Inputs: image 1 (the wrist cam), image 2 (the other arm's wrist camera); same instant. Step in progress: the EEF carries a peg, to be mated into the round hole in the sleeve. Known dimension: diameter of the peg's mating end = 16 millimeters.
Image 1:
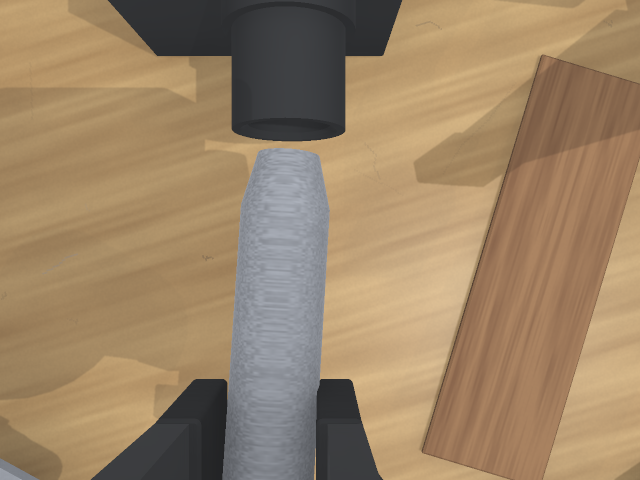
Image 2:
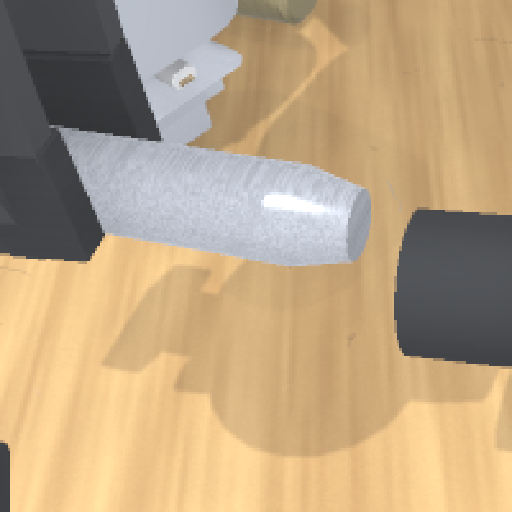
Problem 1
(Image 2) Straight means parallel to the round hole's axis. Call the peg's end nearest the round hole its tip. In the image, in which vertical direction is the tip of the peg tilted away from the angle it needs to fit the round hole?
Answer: Down

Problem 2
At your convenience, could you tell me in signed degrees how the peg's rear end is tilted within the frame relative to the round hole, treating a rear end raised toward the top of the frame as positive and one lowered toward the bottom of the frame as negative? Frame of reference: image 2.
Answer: +4°

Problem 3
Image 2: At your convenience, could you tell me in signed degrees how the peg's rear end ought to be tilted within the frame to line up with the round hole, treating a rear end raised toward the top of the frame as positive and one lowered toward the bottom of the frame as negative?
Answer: -4°

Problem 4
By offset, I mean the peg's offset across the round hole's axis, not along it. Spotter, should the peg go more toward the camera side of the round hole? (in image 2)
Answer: No

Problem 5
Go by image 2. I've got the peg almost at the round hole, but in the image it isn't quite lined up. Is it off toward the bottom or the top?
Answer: top

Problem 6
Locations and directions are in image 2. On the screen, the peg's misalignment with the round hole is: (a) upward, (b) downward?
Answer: (a) upward
